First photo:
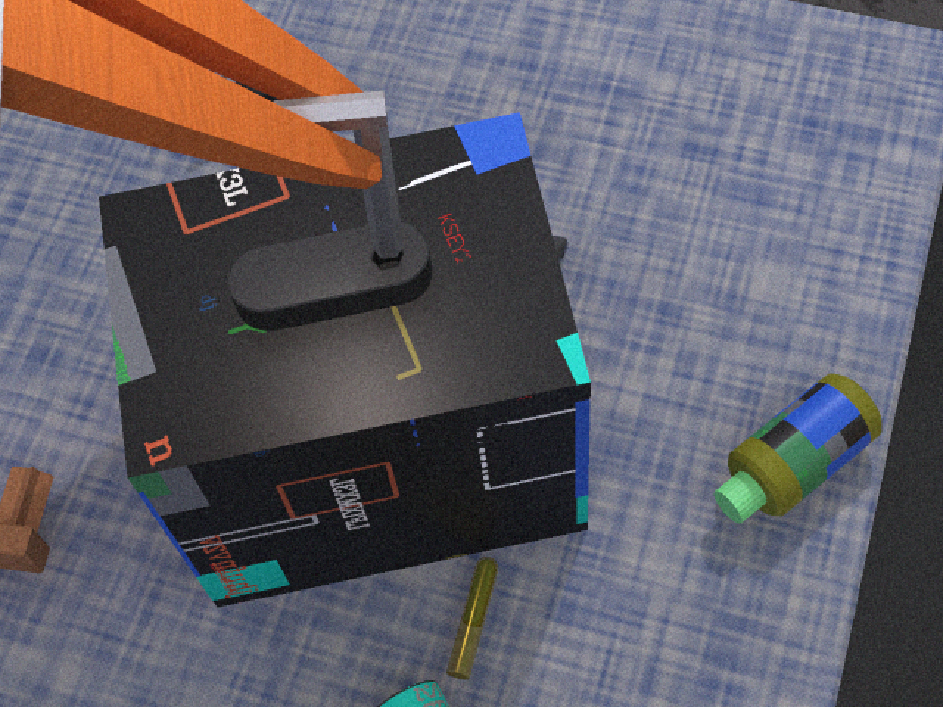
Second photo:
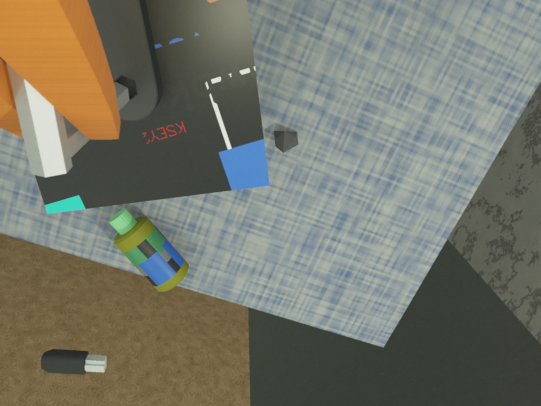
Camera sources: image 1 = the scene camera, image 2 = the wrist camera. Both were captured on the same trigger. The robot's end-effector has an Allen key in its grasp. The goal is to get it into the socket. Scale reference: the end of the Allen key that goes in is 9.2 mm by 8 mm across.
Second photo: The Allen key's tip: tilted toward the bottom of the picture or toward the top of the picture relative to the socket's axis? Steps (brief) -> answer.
Tip at [118, 94]
50 mm back along its center line: [73, 131]
If it were straight, that would be at [72, 125]
The difference has a component of 5.8 px toward the bottom of the picture
At about 3.66 px/mm, that's 5.8 / 3.66 = 1.6 mm
Its tail end leans asin(1.6 / 50) = 2° that way, so its tip points toward the top of the picture
Answer: up
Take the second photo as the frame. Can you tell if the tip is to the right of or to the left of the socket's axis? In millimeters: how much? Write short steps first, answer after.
Tip at [118, 94], socket at [123, 89]
Gap along the axis ≈ 5.9 mm
Pushed straight in, it lands at [121, 91]
Its miss has a component of 2.4 px left
Scale that way ≈ 2.67 px/mm
Offset = 2.4 / 2.67 = 0.9 mm
Answer: 0.9 mm left
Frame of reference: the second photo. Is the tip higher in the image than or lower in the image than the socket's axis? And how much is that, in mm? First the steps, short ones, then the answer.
Tip at [118, 94], socket at [123, 89]
Gap along the axis ≈ 5.9 mm
Pushed straight in, it lands at [121, 91]
Its miss has a component of 2.5 px toward the bottom of the picture
Scale that way ≈ 2.68 px/mm
Offset = 2.5 / 2.68 = 0.9 mm
Answer: 0.9 mm lower
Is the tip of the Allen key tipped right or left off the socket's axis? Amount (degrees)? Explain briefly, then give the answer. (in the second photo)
Tip at [118, 94]
50 mm back along its center line: [73, 131]
If it were straight, that would be at [72, 125]
The difference has a component of 0.0 px right
At about 3.77 px/mm, that's 0.0 / 3.77 = 0.0 mm
Its tail end leans asin(0.0 / 50) = 0° that way
Answer: 0°
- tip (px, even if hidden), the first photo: [388, 247]
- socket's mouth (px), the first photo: [387, 255]
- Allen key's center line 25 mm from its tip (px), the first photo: [381, 201]
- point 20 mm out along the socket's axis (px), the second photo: [110, 98]
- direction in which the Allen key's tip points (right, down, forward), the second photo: [-0.07, -0.41, 0.91]
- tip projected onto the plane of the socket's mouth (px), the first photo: [390, 257]
